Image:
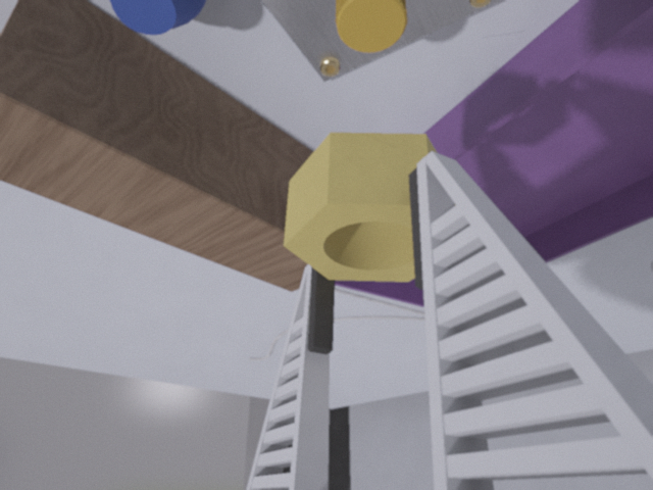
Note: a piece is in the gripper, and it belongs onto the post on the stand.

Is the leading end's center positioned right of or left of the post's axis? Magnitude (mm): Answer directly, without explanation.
Left, 2 mm

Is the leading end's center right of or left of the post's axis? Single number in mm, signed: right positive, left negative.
-2

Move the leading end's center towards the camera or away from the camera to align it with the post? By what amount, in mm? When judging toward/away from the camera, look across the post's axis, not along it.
0 mm

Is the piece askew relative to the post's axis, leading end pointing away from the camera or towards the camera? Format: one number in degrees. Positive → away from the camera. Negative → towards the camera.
1.0
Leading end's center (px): (372, 181)
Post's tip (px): (371, 25)
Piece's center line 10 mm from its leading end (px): (373, 229)
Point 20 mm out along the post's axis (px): (375, 91)
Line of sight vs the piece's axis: 53.3°
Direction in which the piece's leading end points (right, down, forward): [0.03, -0.87, 0.50]
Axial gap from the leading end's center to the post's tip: 42 mm
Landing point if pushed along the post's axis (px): (364, 27)
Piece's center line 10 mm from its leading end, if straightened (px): (374, 229)
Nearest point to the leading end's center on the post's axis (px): (381, 179)
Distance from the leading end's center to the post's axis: 2 mm
